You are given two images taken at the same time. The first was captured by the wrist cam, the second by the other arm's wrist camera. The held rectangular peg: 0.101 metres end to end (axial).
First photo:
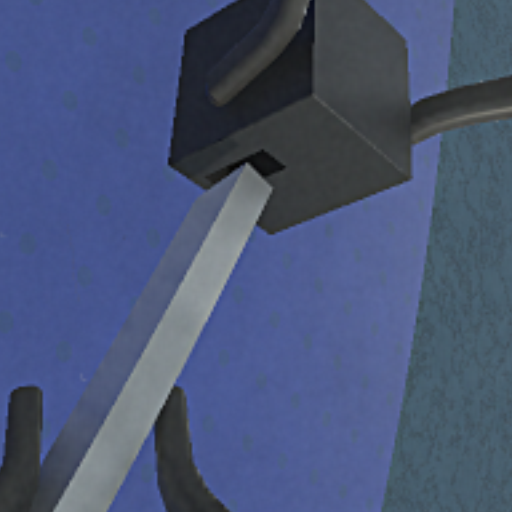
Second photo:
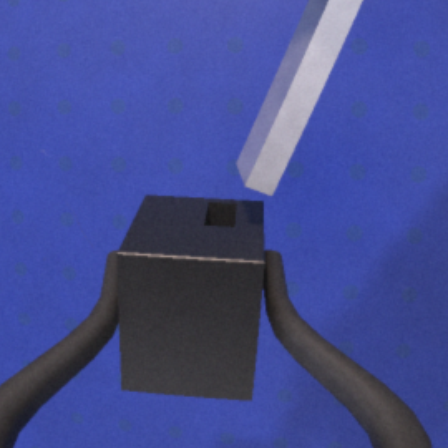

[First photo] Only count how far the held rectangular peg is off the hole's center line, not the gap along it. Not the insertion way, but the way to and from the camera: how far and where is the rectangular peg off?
9 mm too close to the camera

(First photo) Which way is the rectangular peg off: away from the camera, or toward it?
toward

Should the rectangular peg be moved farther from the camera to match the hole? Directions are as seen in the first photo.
Yes

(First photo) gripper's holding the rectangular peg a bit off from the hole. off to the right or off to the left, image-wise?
to the left

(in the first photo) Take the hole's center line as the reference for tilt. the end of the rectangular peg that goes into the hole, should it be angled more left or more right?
left

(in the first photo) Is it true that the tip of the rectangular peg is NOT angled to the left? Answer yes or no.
yes

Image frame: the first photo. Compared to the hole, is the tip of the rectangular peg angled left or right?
Right.

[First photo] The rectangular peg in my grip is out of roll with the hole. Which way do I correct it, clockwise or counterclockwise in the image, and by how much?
Clockwise, by 10°.

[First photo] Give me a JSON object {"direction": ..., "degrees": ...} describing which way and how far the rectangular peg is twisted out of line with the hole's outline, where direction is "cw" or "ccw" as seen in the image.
{"direction": "ccw", "degrees": 10}

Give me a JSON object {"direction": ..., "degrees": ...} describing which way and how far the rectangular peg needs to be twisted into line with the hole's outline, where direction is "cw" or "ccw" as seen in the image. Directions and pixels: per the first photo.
{"direction": "cw", "degrees": 10}

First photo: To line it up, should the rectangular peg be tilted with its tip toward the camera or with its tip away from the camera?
Tilt it 14° with its tip toward the camera.
